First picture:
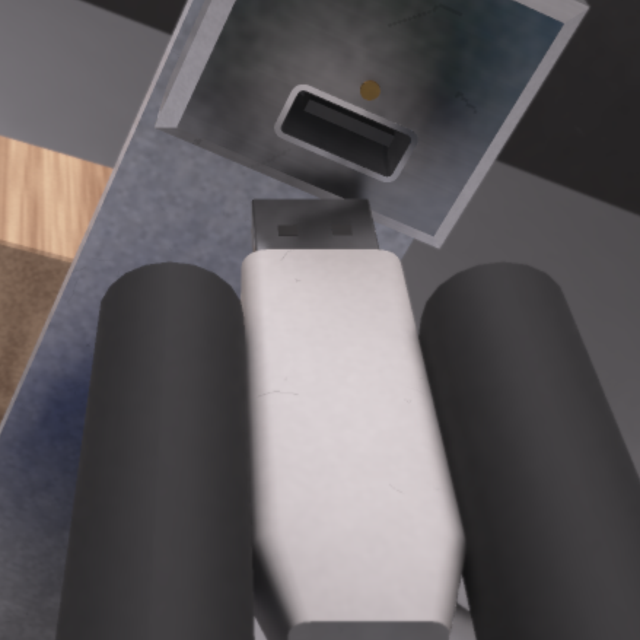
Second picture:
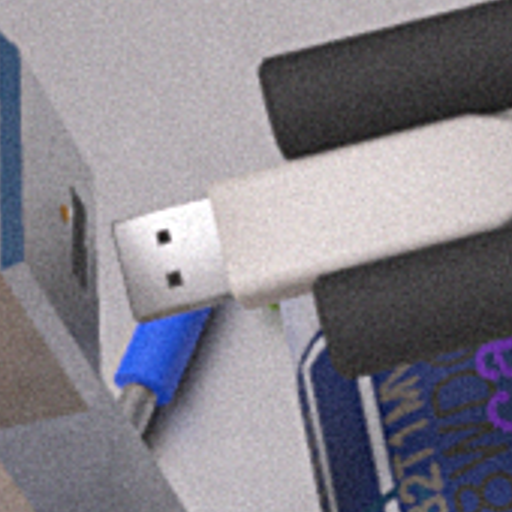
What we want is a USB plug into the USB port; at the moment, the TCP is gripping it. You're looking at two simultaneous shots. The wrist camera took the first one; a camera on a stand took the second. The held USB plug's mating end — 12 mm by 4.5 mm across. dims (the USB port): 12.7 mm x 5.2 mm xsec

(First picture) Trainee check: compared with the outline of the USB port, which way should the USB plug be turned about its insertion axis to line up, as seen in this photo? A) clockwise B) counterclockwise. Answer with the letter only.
A
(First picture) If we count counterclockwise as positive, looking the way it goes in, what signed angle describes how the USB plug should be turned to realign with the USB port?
-23.2°
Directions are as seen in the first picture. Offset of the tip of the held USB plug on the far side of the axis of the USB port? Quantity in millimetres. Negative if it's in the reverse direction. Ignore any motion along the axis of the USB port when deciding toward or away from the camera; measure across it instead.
8.0
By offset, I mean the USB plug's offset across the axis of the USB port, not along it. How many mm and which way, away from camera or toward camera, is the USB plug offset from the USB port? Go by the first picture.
8.0 mm away from the camera.
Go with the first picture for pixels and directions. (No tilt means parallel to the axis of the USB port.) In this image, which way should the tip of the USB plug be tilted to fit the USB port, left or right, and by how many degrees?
Right, 4.2 degrees
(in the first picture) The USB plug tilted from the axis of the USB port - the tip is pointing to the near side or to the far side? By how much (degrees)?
6.3° to the near side
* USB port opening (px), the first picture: (345, 134)
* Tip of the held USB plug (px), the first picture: (309, 215)
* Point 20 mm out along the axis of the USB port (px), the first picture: (352, 231)
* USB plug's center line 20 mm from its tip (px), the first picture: (326, 346)
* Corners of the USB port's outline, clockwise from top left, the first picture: (300, 88), (413, 137), (390, 178), (278, 130)
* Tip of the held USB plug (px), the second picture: (124, 274)
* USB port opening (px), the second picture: (78, 239)
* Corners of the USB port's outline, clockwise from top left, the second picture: (70, 182), (84, 207), (87, 296), (72, 272)
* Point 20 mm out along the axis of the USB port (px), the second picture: (247, 204)
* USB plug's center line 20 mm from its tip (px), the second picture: (290, 230)
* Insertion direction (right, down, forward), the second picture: [-0.98, 0.20, 0.01]
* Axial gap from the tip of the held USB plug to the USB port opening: 2.6 mm
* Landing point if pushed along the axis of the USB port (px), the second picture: (103, 278)
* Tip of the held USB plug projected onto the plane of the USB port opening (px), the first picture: (309, 203)
